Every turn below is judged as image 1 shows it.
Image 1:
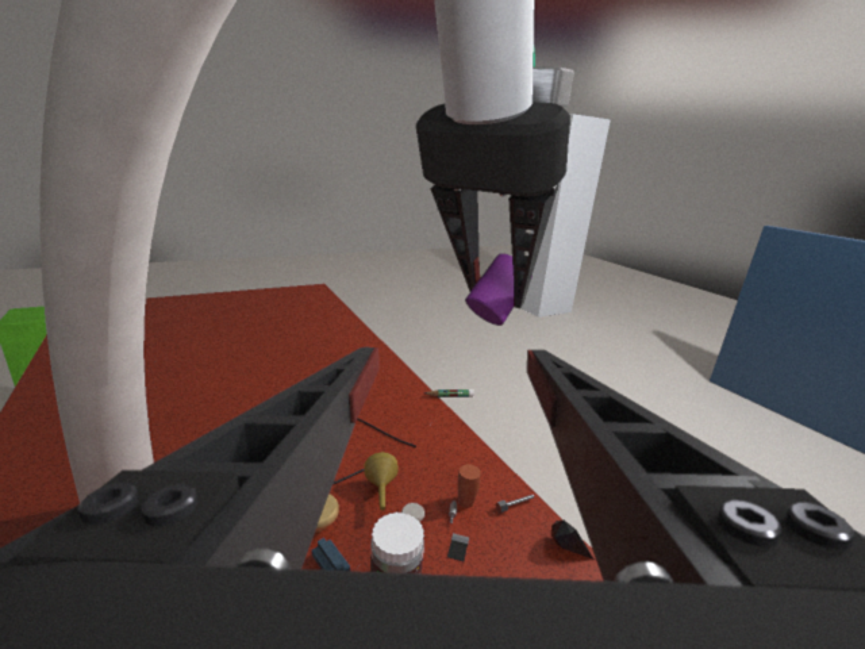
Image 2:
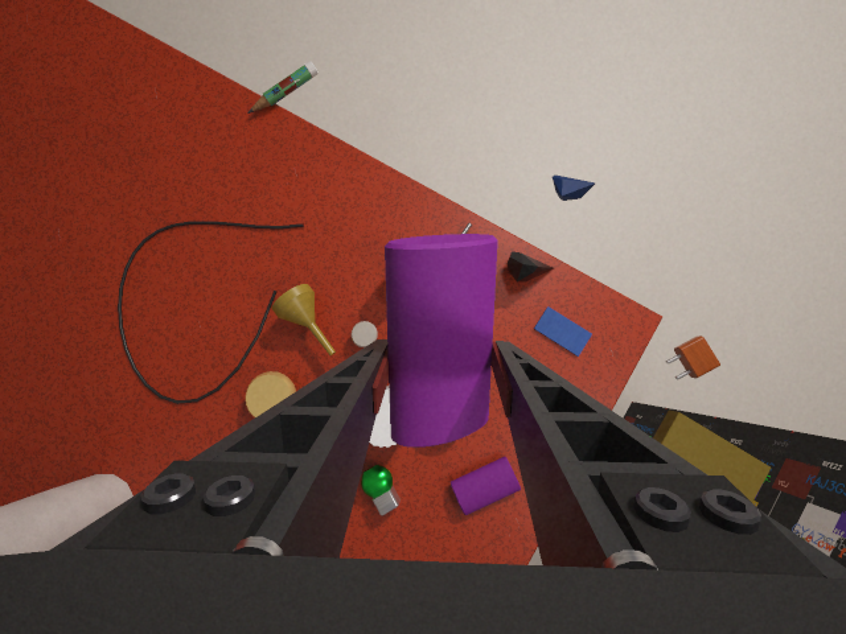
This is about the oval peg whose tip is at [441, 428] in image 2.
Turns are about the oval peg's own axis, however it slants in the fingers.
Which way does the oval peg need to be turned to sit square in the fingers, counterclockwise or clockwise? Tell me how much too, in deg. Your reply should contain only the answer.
Counterclockwise, 30 degrees
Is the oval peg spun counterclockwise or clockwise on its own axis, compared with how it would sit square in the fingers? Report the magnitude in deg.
Clockwise, 30 degrees
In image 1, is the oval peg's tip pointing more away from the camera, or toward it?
Toward
